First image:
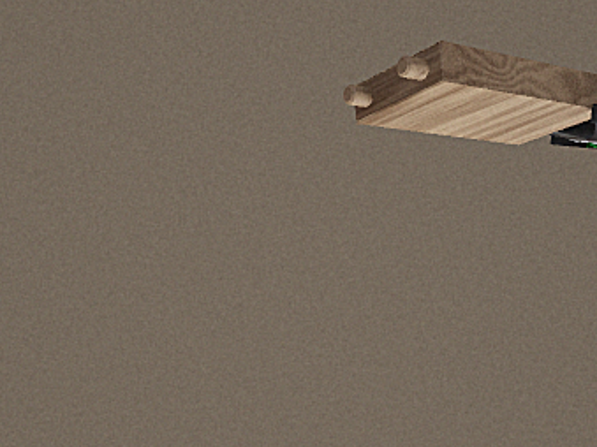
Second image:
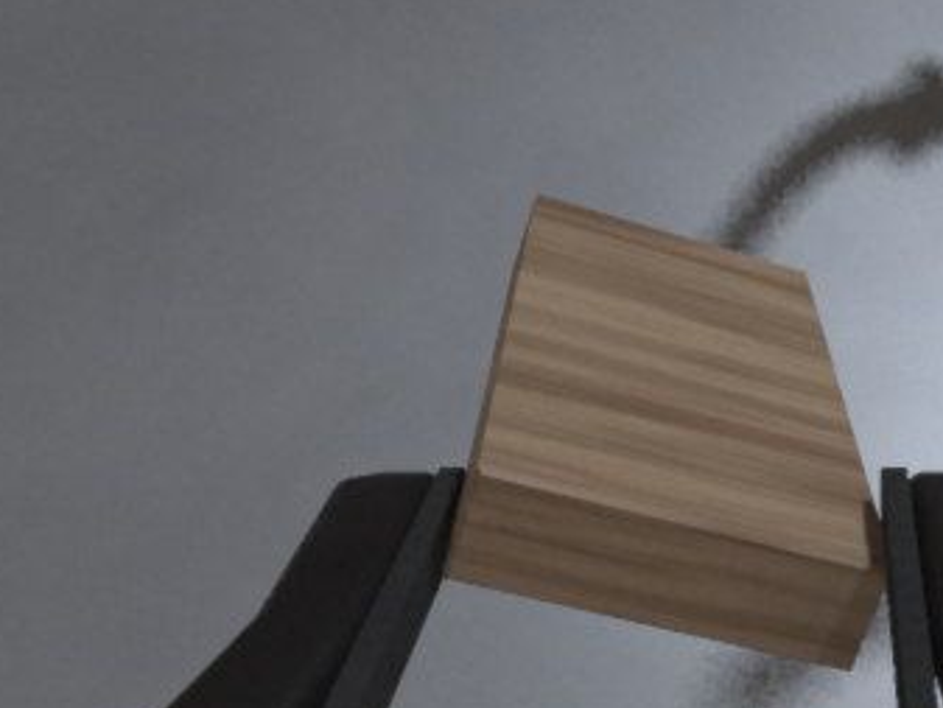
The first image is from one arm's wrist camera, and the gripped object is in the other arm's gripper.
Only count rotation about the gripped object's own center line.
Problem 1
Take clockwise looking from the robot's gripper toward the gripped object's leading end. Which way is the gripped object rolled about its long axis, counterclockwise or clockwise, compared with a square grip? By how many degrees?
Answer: clockwise, 19.6°
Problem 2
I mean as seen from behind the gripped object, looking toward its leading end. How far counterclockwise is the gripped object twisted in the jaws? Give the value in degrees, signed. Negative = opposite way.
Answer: -19.6
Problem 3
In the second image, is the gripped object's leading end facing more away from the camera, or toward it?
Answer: away
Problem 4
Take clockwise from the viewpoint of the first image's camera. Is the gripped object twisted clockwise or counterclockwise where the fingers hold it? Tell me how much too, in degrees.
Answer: counterclockwise, 19.6°
